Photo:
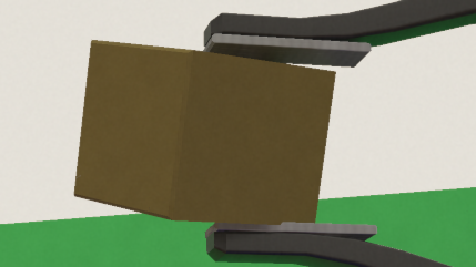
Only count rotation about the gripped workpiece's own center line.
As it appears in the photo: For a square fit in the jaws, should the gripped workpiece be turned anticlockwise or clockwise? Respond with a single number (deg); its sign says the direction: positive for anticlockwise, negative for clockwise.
+18.4

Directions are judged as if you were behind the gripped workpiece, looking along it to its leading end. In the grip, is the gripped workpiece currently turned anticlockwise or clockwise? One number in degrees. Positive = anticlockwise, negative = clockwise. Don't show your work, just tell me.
+18.4

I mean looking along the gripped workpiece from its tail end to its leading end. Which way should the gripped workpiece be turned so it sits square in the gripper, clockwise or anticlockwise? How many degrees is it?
18.4° clockwise
